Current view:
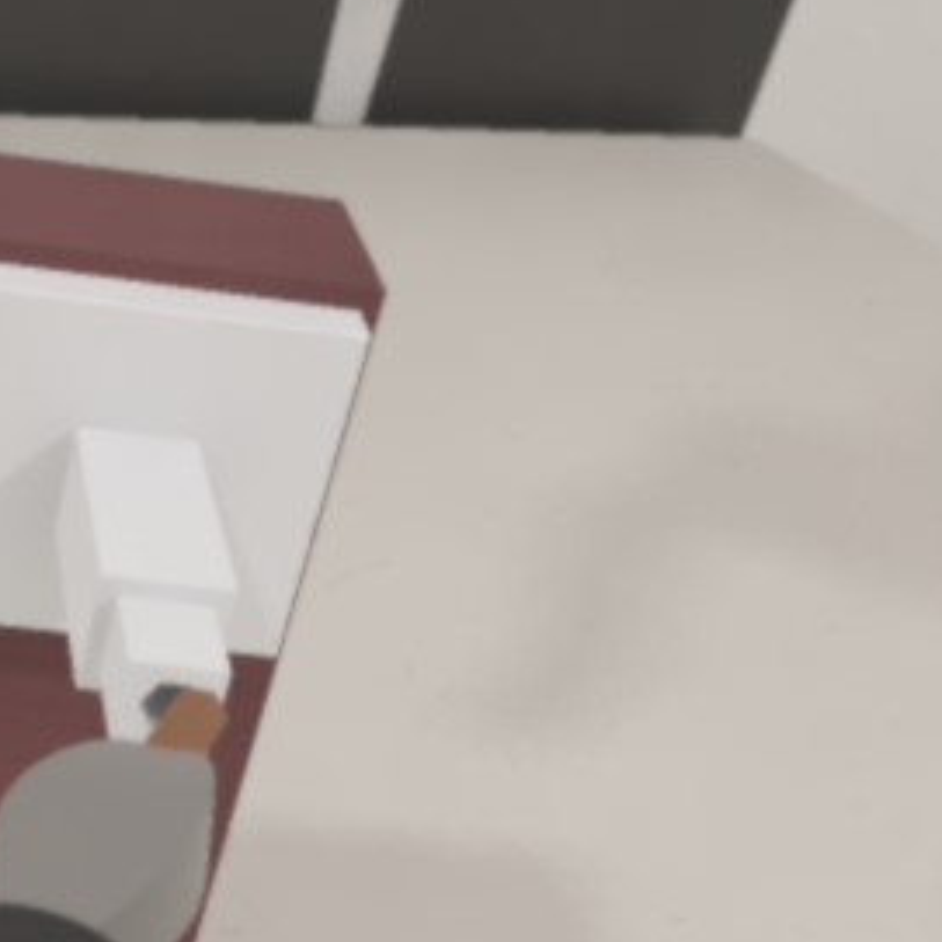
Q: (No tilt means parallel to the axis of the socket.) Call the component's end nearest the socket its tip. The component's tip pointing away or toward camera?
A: away
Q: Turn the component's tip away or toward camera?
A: toward
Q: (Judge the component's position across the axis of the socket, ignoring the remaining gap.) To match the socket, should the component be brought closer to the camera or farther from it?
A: Farther
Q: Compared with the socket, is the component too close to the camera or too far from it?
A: Too close
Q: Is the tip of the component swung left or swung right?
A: It's swung right.
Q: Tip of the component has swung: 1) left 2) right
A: 2
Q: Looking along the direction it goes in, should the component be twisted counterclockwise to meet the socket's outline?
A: No.
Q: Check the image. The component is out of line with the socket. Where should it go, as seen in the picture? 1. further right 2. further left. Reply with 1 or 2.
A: 2
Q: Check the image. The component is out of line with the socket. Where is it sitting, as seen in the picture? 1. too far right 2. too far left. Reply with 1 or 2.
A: 1
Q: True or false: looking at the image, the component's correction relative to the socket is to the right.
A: False
